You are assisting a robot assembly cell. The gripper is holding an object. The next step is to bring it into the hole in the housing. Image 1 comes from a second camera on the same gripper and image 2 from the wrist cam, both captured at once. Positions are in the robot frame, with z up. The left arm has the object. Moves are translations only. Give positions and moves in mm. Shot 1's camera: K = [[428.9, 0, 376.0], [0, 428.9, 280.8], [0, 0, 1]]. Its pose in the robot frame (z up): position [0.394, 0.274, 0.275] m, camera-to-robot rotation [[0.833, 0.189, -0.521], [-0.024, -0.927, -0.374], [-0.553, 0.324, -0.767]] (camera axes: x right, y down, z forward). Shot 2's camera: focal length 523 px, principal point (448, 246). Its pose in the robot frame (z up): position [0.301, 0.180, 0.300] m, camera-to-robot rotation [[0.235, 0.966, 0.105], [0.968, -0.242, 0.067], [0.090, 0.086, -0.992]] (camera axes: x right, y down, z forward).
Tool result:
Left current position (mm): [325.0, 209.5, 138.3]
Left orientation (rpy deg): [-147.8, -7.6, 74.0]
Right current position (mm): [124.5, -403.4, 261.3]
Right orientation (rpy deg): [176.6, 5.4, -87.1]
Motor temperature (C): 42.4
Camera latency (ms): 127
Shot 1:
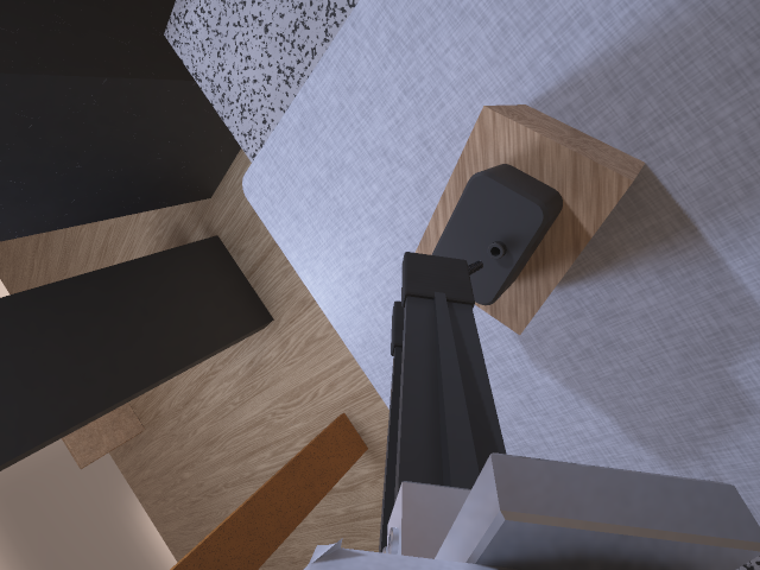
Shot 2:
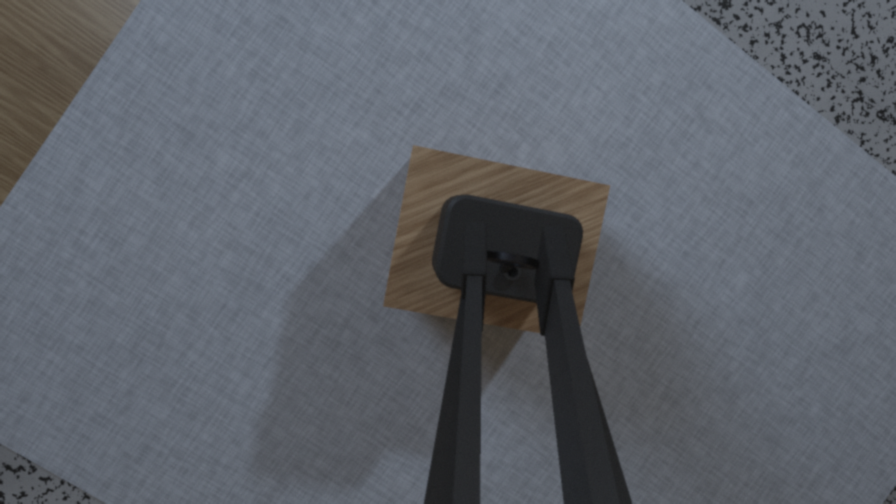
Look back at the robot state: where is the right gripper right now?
[124.5, -403.4, 261.3]
